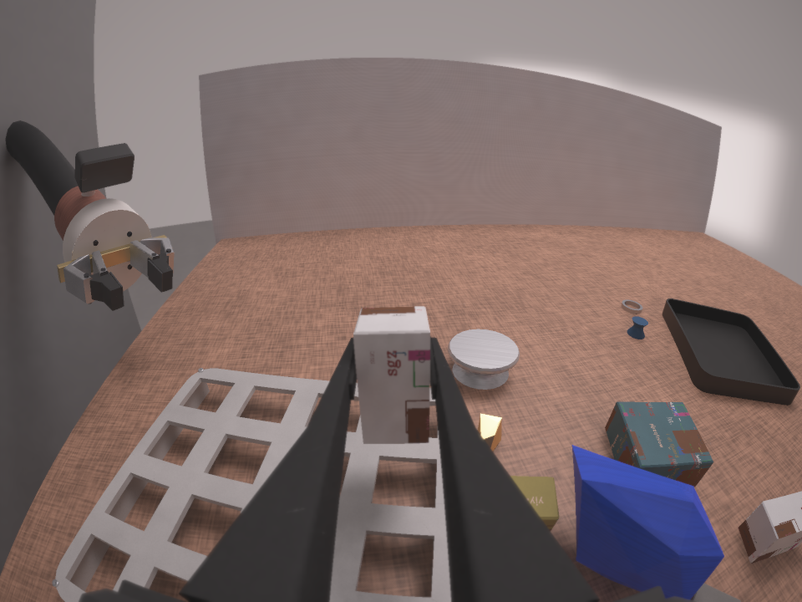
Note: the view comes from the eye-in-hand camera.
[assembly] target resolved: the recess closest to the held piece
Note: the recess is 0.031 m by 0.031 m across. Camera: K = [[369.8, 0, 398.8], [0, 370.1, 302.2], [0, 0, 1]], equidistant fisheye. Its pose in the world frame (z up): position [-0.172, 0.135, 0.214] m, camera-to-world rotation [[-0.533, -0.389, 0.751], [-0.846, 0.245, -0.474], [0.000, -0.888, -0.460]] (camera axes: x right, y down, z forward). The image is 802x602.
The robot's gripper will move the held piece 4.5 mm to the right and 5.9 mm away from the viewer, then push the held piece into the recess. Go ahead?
No. That move goes the wrong way. Tilt the held piece's top 9 degrees toward the viewer, pivoting on its tip. Twist it 5 degrees clockwise, as seen from its top. Shift the held piece 4.5 mm to the right and 5.9 mm toward the viewer. Then slide it straight in.
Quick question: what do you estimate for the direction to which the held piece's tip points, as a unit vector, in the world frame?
[-0.15, 0.06, -0.99]
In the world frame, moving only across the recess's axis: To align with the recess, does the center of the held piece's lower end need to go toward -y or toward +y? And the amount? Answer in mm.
-y, 0.6 mm
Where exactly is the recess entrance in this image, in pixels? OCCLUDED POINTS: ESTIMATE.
[405, 480]
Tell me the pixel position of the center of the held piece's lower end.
[396, 425]
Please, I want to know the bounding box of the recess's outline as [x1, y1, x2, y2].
[370, 455, 437, 507]
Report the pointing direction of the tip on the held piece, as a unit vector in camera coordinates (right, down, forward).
[0.03, 0.95, 0.31]
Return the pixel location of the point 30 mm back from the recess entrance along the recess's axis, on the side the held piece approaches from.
[406, 443]
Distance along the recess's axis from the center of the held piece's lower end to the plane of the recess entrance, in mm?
35.6 mm
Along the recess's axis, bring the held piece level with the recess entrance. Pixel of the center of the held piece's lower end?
[396, 471]
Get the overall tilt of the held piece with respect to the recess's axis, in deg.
9 degrees
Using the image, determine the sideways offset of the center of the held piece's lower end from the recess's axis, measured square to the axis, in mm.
7.4 mm
